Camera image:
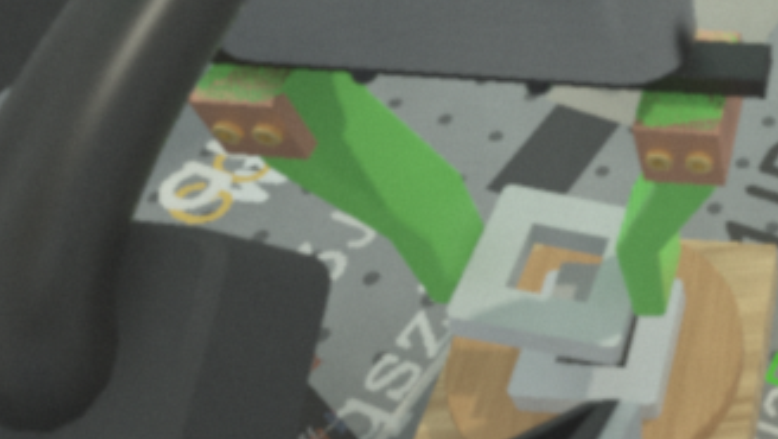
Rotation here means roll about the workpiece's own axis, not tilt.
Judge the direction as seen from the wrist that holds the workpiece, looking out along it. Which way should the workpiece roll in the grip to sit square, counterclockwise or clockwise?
counterclockwise
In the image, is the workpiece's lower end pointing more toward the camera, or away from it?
away
